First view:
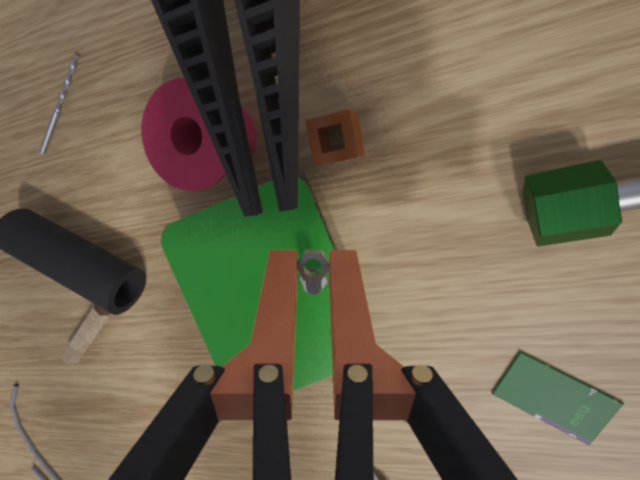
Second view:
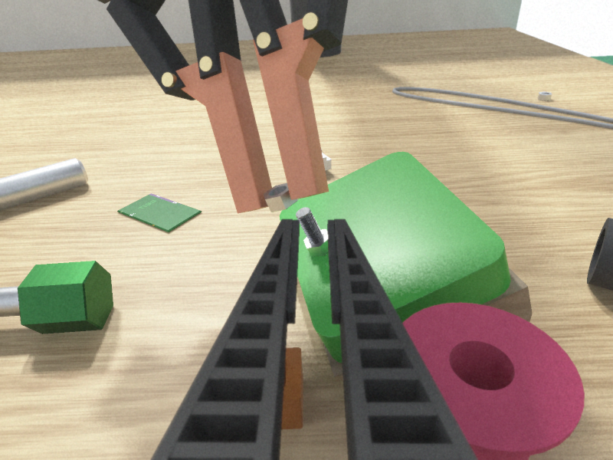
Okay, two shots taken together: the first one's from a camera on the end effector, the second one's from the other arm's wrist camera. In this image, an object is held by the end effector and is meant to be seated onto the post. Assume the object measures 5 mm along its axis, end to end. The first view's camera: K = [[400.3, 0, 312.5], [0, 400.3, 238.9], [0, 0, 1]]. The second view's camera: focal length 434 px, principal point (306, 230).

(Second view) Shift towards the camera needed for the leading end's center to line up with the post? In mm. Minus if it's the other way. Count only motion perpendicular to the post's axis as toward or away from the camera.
-10.2
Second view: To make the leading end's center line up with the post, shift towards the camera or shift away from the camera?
Away
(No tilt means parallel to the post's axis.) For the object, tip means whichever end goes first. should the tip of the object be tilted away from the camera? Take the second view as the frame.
yes
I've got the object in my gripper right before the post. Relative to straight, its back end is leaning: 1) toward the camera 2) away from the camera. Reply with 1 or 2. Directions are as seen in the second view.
2
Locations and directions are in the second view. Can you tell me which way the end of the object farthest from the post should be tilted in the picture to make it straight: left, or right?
Left
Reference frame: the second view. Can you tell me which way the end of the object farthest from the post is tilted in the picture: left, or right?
Right
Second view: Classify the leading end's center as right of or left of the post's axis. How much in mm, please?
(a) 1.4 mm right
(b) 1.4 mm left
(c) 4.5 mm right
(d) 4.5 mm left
d
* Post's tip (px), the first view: (313, 287)
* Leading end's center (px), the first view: (313, 263)
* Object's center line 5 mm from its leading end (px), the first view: (313, 267)
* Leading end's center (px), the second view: (283, 204)
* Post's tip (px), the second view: (302, 212)
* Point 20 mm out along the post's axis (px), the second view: (279, 167)
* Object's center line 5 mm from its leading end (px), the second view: (277, 190)
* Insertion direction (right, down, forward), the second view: [0.39, 0.73, 0.56]
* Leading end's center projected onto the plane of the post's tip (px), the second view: (298, 231)
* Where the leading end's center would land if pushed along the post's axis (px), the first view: (312, 257)
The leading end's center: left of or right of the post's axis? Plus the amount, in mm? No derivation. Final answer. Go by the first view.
0.4 mm left
